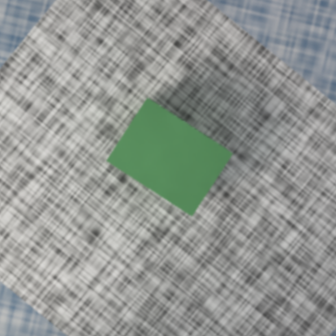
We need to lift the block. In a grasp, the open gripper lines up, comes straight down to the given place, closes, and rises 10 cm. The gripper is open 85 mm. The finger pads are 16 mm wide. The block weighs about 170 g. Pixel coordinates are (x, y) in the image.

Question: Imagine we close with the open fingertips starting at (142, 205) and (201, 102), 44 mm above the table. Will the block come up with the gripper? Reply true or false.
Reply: true
